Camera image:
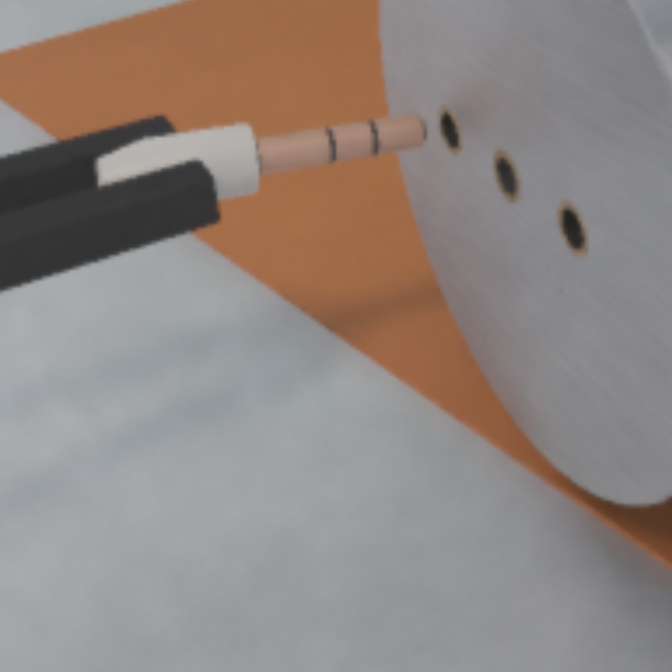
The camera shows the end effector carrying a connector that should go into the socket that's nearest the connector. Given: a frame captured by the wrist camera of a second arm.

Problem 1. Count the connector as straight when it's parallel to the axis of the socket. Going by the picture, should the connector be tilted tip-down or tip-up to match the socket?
tip-up

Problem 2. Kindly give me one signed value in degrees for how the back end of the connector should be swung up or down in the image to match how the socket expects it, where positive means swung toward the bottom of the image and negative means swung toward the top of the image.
+7°

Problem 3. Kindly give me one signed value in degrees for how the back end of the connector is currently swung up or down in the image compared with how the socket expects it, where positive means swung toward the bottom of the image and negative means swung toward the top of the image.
-7°

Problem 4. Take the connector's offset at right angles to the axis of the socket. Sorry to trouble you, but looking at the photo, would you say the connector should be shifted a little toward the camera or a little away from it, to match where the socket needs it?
toward

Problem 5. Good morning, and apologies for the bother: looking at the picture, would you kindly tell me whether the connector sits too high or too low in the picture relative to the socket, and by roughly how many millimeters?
Too high, by 1.7 mm
